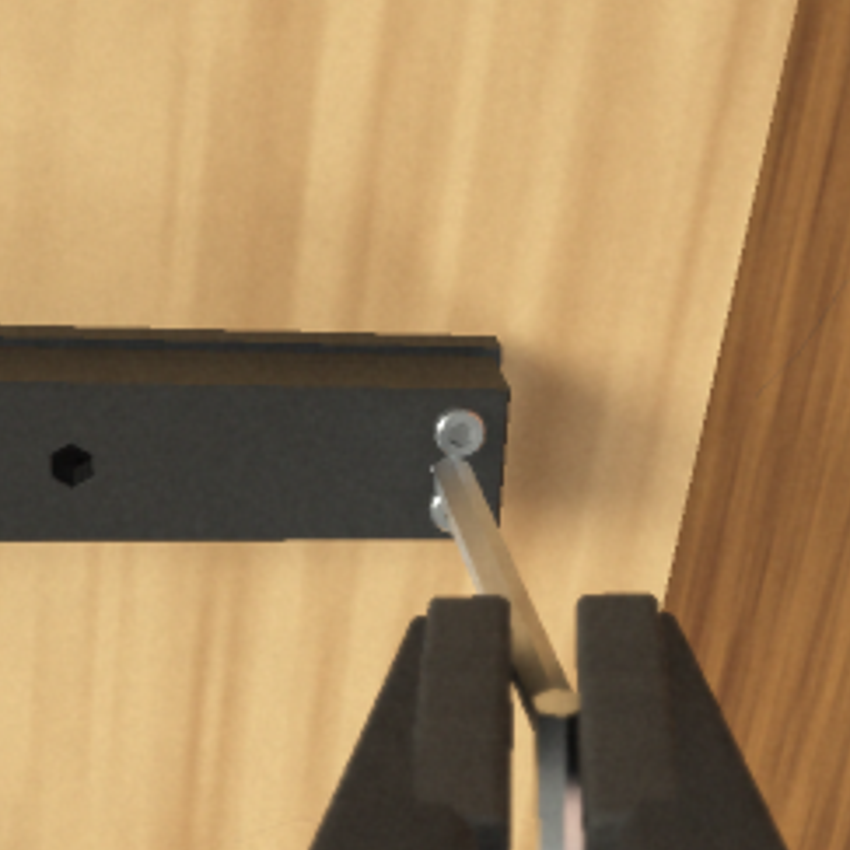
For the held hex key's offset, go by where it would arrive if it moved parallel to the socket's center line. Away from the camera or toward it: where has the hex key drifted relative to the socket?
Away from it

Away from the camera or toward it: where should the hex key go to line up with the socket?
Toward it

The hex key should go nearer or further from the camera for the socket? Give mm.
Nearer, 6.4 mm.

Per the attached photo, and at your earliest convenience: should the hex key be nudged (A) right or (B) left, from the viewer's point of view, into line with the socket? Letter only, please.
B
